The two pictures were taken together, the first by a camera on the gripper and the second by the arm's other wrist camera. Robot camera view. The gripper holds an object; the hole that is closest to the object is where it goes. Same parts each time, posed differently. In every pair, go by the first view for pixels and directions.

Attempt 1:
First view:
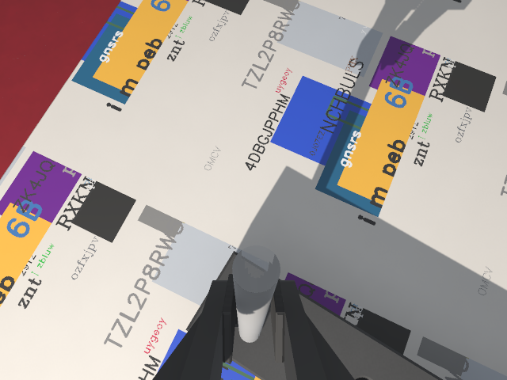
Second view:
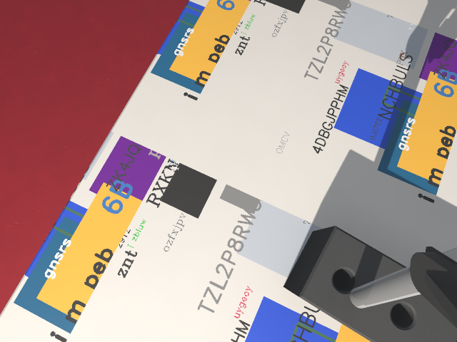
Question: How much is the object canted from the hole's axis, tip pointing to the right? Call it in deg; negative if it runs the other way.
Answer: -1
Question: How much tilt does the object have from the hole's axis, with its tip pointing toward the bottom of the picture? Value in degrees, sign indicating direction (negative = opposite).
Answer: 14
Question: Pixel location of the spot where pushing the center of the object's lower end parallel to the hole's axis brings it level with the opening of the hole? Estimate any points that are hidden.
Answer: (249, 330)

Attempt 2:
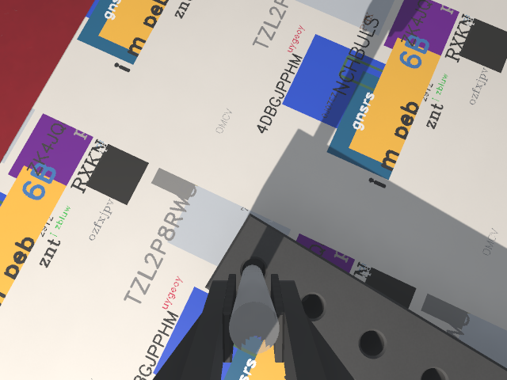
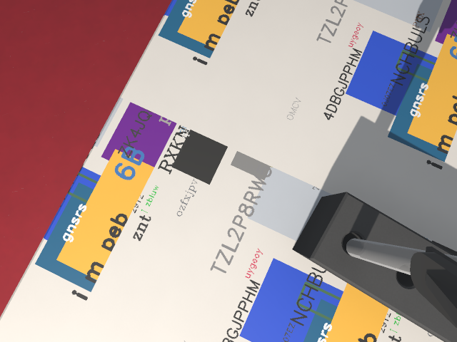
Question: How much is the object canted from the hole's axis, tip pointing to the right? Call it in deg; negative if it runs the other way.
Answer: 0
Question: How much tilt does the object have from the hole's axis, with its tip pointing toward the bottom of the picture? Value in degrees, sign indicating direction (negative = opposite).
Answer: 0
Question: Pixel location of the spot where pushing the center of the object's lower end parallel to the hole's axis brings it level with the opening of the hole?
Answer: (252, 274)

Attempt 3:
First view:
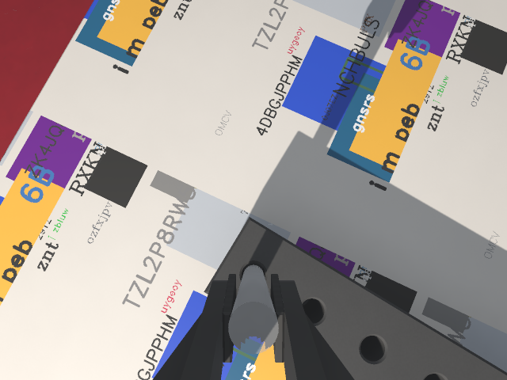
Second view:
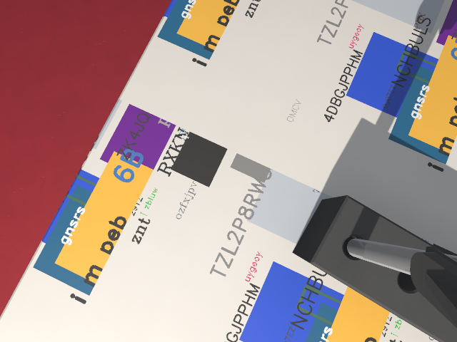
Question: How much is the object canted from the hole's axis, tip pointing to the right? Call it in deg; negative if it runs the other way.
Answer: 0
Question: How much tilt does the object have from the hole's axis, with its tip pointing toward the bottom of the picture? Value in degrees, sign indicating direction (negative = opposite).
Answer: 0
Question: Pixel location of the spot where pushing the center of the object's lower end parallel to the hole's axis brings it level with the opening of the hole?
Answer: (253, 274)
